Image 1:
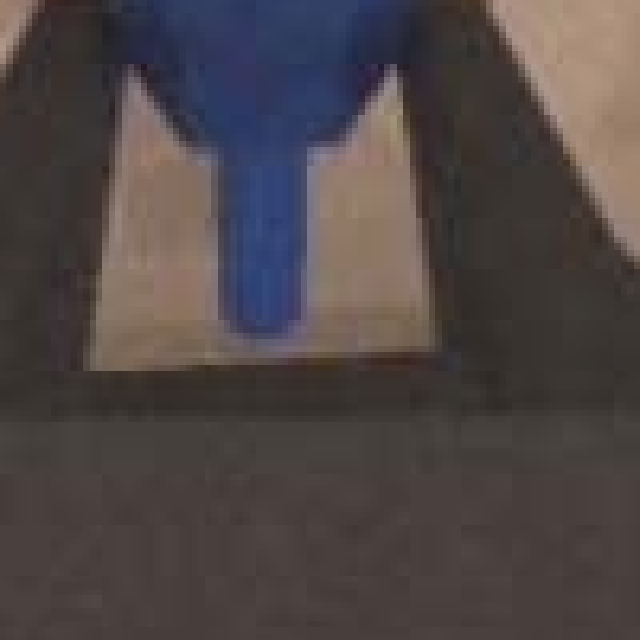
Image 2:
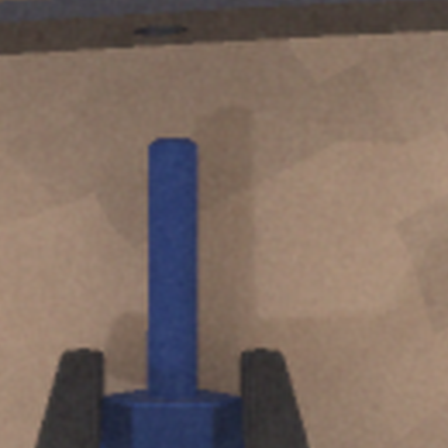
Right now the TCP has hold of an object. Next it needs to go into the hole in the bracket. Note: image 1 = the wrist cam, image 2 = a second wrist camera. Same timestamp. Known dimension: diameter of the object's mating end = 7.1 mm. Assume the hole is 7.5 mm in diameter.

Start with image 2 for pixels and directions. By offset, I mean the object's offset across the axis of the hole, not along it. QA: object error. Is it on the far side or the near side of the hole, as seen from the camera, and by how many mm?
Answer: Far side, 9 mm

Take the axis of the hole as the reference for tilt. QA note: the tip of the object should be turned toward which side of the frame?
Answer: Left

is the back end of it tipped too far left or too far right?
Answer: left

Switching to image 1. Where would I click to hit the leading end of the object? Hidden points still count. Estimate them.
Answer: (261, 308)

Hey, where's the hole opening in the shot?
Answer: (283, 476)

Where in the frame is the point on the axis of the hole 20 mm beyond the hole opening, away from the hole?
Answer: (271, 362)

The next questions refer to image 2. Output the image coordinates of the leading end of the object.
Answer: (173, 139)

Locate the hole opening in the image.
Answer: (160, 30)

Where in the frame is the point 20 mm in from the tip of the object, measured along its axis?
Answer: (173, 282)

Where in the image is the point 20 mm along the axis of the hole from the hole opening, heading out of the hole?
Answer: (167, 179)

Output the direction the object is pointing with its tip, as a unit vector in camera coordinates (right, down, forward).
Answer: [0.01, -0.99, 0.11]

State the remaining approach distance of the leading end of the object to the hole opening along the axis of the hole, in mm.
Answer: 14 mm

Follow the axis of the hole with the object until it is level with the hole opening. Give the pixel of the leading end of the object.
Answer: (168, 41)

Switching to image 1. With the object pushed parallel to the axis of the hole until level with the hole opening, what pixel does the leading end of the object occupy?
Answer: (269, 390)
